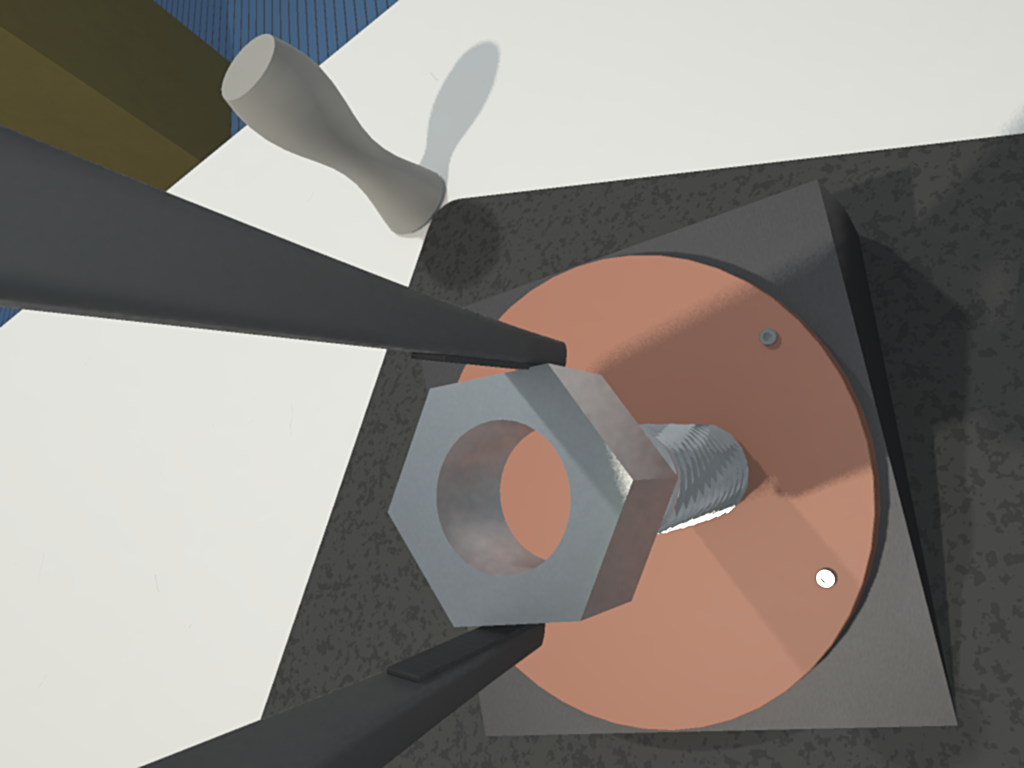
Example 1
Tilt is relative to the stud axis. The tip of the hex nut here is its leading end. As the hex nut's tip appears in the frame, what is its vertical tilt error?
Tip tilted down
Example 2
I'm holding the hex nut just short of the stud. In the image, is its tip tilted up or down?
Down
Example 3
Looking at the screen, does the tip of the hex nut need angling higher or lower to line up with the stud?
Higher
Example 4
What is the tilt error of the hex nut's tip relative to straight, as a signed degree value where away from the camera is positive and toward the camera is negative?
+3°
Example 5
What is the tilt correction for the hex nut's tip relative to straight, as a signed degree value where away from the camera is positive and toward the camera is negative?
-3°
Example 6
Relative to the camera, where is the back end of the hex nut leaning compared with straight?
Toward the camera
